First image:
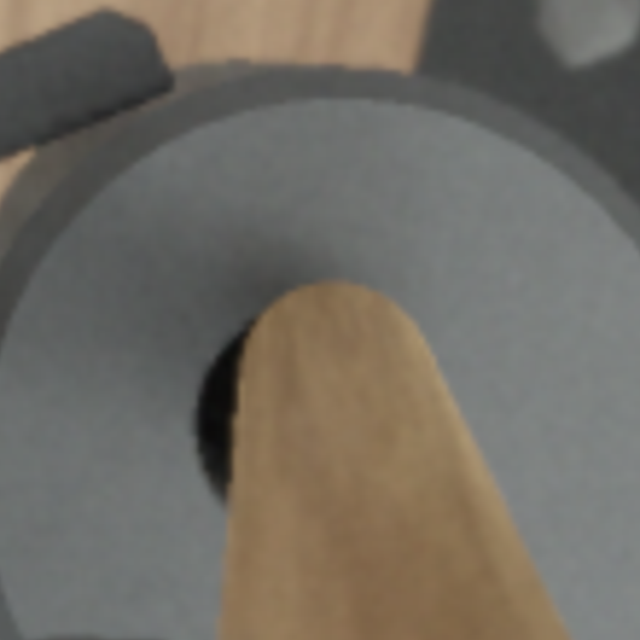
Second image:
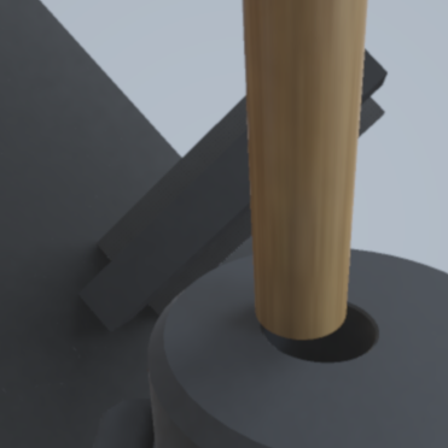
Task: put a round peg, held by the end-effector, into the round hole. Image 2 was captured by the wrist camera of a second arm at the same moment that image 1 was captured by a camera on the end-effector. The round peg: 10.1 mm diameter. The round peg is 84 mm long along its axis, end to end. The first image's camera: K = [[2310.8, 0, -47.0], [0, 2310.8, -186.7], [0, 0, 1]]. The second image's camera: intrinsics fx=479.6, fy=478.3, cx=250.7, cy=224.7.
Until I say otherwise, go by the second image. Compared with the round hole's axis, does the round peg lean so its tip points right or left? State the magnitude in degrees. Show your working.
Tip at (300, 308)
20 mm back along its center line: (302, 135)
If it were straight, that would be at (308, 129)
The difference has a component of 4.8 px left
At about 10.69 px/mm, that's 4.8 / 10.69 = 0.4 mm
Its back end leans asin(0.4 / 20) = 1° that way, so its tip points right
Answer: right, 1°

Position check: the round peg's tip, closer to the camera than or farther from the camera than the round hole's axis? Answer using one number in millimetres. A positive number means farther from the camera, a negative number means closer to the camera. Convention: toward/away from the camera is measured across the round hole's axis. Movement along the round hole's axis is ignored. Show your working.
Tip at (300, 308), round hole at (318, 325)
Gap along the axis ≈ 0.7 mm
Pushed straight in, it lands at (299, 314)
Its miss has a component of 9.9 px farther from the camera
Scale that way ≈ 5.01 px/mm
Offset = 9.9 / 5.01 = 2.0 mm
Answer: 2.0

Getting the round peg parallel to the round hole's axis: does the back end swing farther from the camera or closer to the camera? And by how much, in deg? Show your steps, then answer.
If it were straight, the round peg would be seen about 58° from end-on
It's seen about 52° from end-on
Its back end leans 58 - 52 = 6° closer to the camera, so its tip points farther from the camera
Answer: farther, 6°
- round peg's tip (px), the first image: (336, 378)
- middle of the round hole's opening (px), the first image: (309, 425)
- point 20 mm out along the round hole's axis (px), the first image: (370, 499)
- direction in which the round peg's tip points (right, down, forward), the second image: [0.04, 0.88, 0.47]
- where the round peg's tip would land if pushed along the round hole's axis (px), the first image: (334, 376)

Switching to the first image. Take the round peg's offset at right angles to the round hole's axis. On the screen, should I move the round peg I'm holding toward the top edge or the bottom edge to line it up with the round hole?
bottom

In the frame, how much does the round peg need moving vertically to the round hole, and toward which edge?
2.6 mm, toward the bottom edge
